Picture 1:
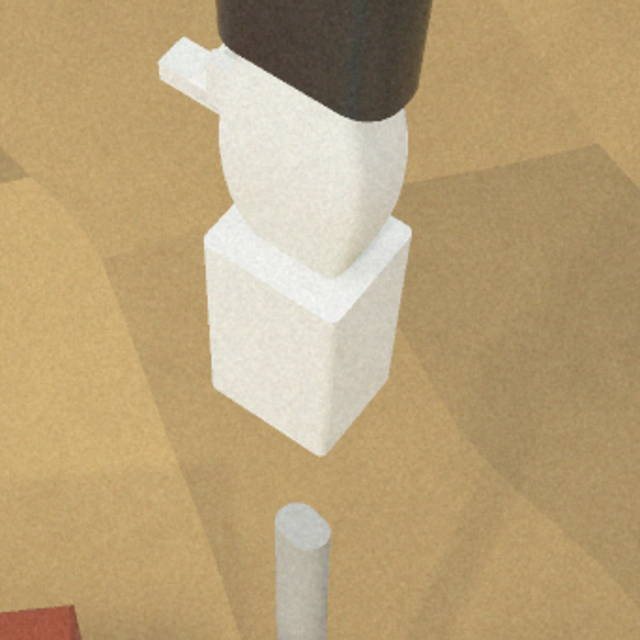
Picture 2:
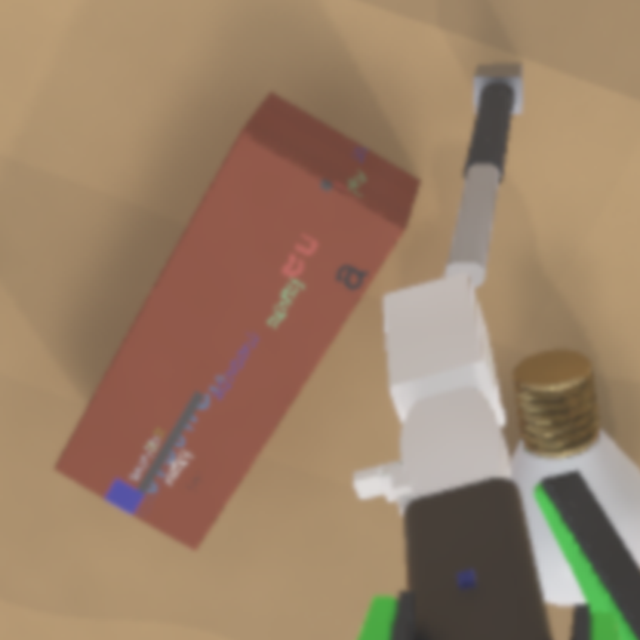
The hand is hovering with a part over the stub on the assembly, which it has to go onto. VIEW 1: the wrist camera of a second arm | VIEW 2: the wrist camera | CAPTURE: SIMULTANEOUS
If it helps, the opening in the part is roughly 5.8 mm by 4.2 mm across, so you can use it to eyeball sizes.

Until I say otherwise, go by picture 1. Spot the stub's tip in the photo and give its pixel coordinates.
(302, 525)
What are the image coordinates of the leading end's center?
(300, 381)
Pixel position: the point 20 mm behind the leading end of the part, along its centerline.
(308, 232)
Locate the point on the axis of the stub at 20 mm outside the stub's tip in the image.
(304, 372)
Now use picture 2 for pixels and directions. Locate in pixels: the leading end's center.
(434, 313)
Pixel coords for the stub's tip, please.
(464, 275)
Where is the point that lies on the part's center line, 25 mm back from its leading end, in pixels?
(452, 435)
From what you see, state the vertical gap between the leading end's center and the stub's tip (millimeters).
16
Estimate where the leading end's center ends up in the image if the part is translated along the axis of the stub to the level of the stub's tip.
(445, 263)
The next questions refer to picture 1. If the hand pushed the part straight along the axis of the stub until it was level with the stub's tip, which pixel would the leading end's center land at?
(299, 497)
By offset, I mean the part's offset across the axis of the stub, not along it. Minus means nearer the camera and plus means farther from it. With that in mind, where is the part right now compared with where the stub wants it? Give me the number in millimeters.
+3 mm
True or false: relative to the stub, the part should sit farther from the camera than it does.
False
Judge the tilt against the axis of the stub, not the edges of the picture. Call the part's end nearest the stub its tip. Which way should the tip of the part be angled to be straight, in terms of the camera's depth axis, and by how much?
Toward the camera, 11.6°
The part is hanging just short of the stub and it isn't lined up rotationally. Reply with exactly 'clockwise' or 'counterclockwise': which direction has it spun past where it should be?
counterclockwise
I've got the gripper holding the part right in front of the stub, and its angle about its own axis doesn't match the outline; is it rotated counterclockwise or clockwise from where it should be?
It's rotated 14.2° counterclockwise from where it should be.
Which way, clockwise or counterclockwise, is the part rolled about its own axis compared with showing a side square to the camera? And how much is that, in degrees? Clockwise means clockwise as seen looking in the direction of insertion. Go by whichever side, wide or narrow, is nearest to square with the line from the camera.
33.5° clockwise
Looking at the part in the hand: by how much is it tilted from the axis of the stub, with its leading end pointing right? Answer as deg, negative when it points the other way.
-1.2
